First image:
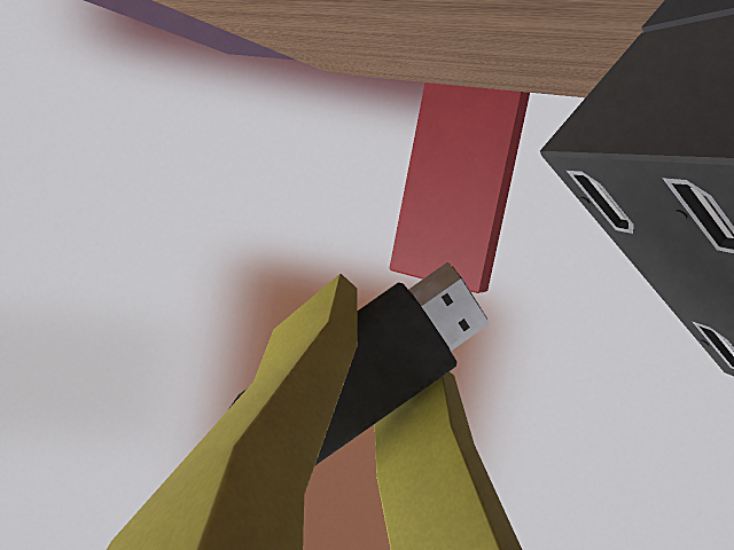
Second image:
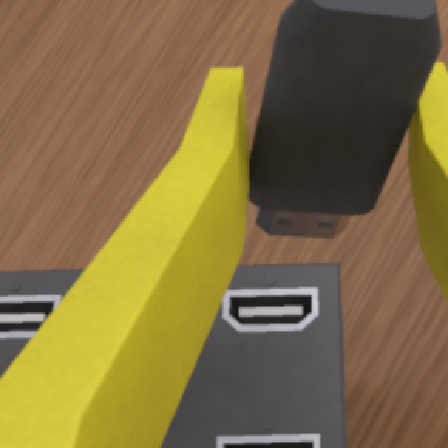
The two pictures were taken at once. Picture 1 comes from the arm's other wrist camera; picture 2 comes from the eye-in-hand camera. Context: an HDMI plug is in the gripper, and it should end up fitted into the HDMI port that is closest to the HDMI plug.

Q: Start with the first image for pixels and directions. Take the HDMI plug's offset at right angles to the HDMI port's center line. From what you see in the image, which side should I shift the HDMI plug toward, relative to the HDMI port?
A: The right
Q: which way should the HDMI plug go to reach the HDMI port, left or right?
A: right
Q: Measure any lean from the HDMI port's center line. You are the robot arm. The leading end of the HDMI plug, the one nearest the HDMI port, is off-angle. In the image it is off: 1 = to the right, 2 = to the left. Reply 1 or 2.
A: 1
